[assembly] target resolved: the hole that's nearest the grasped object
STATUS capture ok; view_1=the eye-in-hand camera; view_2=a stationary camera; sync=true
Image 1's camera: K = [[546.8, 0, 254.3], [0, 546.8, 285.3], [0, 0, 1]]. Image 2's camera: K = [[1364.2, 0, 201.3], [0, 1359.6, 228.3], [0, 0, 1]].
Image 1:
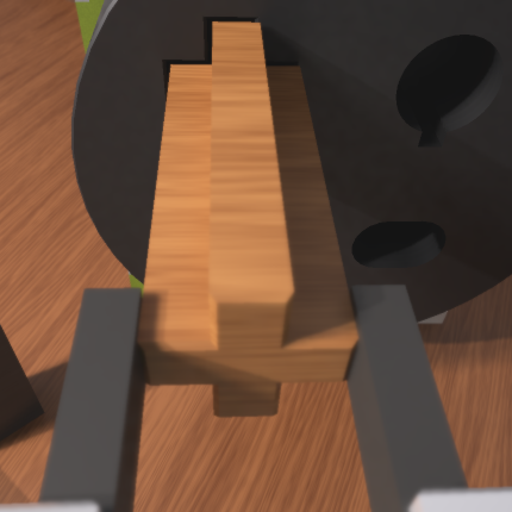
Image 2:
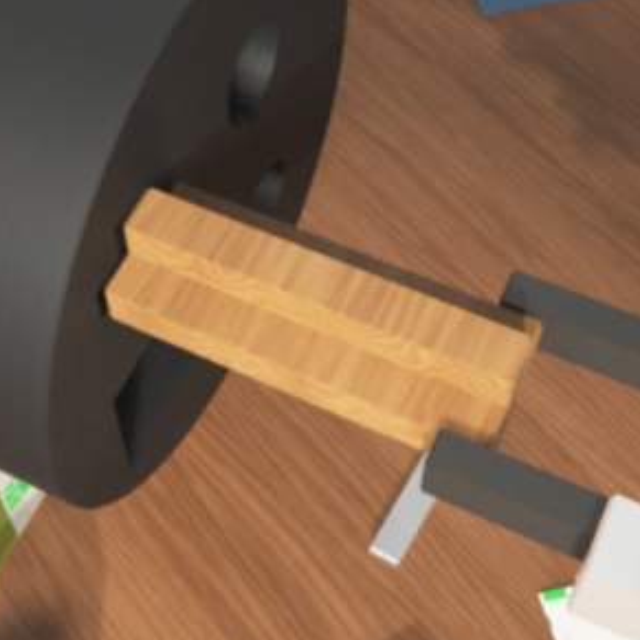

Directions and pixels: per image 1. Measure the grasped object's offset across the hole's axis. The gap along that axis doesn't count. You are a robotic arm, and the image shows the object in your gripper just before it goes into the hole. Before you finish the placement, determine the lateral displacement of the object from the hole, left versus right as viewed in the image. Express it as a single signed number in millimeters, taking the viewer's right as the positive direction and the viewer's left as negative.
+2 mm

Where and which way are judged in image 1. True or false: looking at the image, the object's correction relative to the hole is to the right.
False

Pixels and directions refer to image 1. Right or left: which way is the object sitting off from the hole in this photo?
right
